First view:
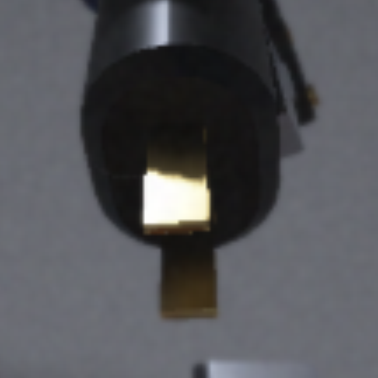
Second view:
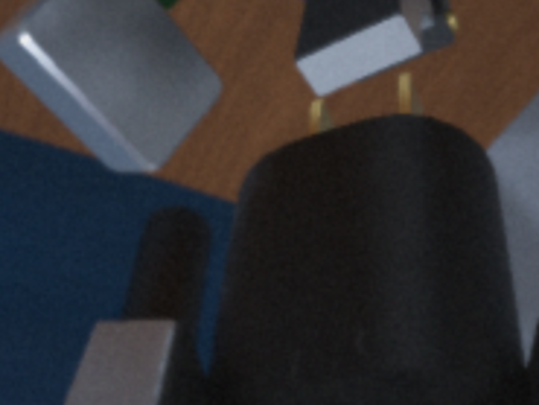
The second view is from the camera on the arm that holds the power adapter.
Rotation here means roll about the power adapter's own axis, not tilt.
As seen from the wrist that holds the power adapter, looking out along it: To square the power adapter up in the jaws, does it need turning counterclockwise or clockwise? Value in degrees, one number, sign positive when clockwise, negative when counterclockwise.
19
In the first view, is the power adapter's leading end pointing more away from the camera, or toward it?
toward
